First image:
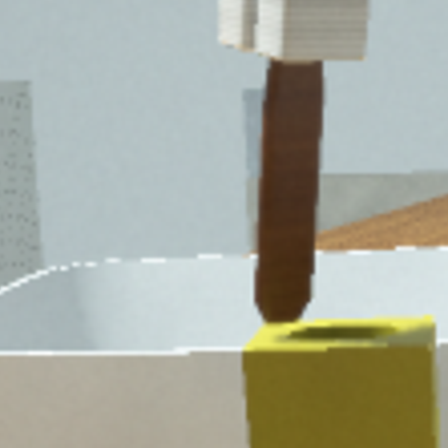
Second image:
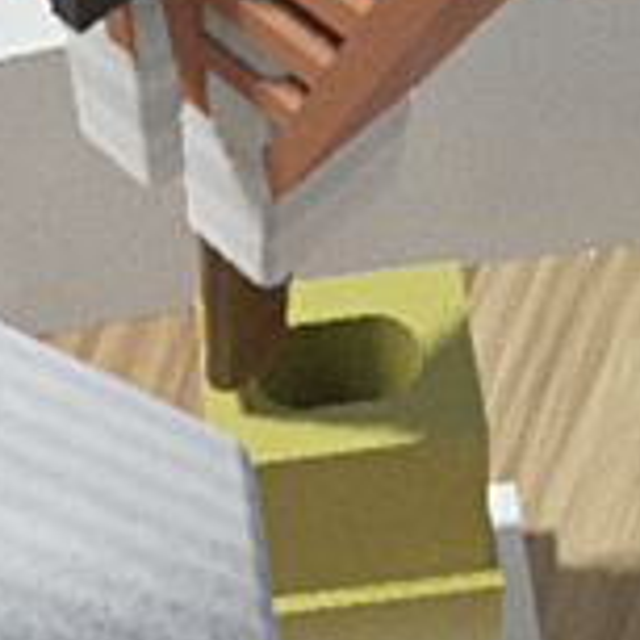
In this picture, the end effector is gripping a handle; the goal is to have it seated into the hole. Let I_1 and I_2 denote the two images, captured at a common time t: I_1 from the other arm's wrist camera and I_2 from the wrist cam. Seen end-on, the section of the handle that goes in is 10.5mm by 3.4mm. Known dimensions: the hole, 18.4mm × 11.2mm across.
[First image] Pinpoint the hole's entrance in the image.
[342, 332]

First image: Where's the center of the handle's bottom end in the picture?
[282, 321]

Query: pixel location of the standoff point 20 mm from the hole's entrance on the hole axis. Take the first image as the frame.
[335, 211]

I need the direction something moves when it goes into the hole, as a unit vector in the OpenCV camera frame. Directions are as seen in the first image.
[0.05, 1.00, 0.07]

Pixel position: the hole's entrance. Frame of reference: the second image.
[337, 360]

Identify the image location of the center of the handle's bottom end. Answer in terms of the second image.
[246, 370]

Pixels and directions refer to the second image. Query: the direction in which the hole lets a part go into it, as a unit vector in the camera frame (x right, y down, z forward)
[0.15, 0.35, 0.93]

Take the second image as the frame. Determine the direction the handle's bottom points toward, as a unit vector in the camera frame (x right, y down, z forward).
[0.00, 0.21, 0.98]

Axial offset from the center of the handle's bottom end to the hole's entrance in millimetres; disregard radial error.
2 mm

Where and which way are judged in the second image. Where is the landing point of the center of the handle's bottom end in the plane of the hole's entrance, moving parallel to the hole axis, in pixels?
[249, 382]

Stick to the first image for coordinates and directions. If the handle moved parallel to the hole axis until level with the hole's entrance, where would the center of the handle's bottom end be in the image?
[283, 335]

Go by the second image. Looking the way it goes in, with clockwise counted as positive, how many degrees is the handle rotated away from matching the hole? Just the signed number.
-40

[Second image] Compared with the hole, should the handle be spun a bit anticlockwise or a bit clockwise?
clockwise

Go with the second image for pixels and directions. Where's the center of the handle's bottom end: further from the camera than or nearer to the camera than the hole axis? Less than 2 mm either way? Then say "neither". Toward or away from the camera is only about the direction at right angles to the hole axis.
neither

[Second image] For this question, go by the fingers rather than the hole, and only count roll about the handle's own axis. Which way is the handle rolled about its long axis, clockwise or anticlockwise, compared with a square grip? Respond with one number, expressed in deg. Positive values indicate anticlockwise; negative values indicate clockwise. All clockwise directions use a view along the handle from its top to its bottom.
0

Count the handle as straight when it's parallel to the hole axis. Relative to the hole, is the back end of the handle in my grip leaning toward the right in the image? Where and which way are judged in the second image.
Yes

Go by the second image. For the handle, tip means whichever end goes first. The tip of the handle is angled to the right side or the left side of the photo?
It is angled to the left side.

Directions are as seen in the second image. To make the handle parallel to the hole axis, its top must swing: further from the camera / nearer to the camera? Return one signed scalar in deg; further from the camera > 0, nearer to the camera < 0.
10

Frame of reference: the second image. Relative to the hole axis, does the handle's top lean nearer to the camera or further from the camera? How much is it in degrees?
Nearer, 10°

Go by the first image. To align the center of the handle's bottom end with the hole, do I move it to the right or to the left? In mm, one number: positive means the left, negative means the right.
-10

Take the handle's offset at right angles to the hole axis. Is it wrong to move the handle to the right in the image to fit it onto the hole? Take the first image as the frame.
No
